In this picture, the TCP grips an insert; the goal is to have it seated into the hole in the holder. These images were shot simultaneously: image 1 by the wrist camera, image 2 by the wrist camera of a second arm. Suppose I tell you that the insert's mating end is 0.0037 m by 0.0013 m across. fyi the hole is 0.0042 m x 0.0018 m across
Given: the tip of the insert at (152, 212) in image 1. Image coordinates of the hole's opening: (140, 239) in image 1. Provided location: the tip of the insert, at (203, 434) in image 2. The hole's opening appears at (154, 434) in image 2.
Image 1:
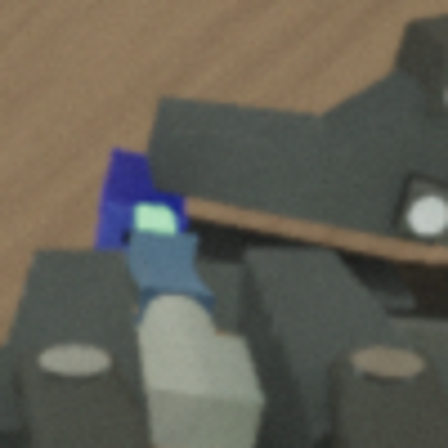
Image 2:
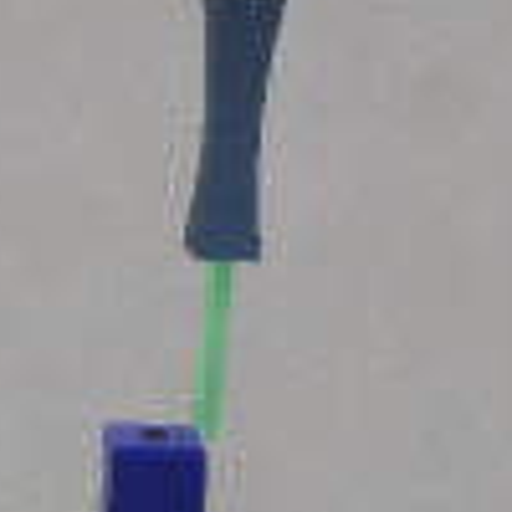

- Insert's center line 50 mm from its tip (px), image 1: (194, 403)
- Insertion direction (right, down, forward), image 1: [0.07, -0.32, 0.94]
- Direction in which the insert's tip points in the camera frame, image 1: [0.00, -0.32, 0.95]
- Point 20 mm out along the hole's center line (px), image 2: (168, 157)
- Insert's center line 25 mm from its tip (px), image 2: (235, 81)
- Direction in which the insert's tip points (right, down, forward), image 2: [-0.05, 0.94, 0.34]
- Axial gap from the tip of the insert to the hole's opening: 0.3 mm
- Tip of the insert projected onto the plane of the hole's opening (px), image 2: (203, 437)
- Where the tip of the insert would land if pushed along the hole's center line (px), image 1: (152, 212)
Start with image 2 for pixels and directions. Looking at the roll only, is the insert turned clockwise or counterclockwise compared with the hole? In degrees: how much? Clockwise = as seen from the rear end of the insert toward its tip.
Hard to tell from this view: somewhere between 2 deg clockwise and 31 deg counterclockwise. A closer look or another angle would help.
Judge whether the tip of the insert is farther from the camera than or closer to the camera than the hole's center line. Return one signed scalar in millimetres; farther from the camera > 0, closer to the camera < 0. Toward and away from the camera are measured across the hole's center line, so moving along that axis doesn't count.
-0.2
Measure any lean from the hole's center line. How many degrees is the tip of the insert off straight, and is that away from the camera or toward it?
3°, away from the camera
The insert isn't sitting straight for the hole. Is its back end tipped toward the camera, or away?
Toward
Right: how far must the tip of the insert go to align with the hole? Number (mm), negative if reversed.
-3.7
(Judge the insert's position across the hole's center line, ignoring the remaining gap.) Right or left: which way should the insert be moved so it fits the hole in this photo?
left
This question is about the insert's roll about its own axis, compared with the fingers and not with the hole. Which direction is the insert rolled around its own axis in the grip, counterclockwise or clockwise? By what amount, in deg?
Unclear from this view: somewhere between 24 deg clockwise and 9 deg counterclockwise. I'd look again from closer, or from another side.
